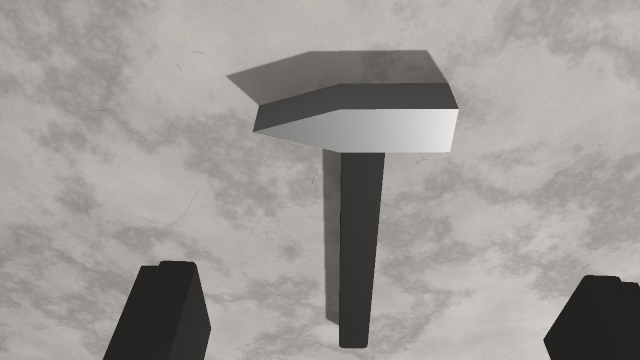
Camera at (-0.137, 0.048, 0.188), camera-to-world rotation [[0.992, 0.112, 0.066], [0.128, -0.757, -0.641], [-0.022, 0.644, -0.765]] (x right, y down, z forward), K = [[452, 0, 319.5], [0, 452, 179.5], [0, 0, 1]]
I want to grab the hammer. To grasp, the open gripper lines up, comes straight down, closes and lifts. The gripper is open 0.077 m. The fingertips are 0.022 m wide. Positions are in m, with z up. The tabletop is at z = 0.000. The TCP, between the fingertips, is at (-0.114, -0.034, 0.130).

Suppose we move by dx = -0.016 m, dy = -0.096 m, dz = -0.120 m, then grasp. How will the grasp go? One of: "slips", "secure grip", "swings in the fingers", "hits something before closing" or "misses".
hits something before closing

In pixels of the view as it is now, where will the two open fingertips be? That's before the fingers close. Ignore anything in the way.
(228, 214) and (367, 218)

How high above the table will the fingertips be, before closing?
0.010 m
